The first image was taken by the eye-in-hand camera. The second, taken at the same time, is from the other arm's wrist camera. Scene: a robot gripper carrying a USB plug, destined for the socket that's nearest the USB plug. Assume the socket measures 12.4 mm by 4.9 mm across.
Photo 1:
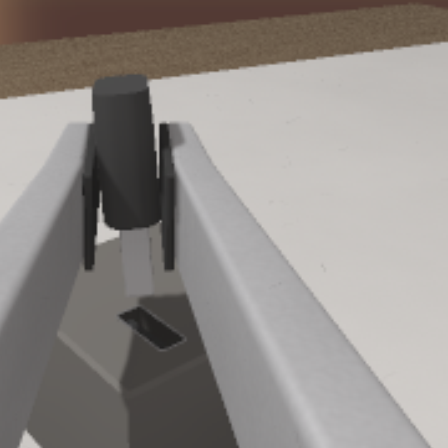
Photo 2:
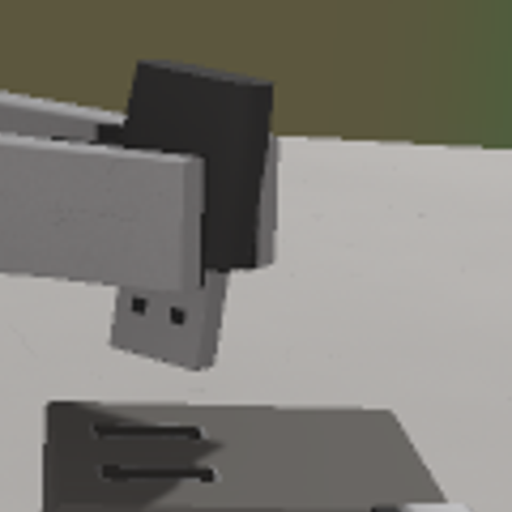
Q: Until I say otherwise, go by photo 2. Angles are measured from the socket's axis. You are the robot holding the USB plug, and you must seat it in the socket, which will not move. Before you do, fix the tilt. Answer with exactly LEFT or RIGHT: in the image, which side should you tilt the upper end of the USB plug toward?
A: LEFT
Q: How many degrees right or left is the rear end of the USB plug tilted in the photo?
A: 6° right.
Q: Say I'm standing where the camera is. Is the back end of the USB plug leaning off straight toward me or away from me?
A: Away
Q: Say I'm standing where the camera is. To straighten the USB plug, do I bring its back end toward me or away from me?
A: Toward
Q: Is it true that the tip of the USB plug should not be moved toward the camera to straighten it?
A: Yes
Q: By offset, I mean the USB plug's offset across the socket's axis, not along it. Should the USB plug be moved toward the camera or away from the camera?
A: toward the camera
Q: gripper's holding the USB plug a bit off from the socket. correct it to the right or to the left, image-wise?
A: to the left
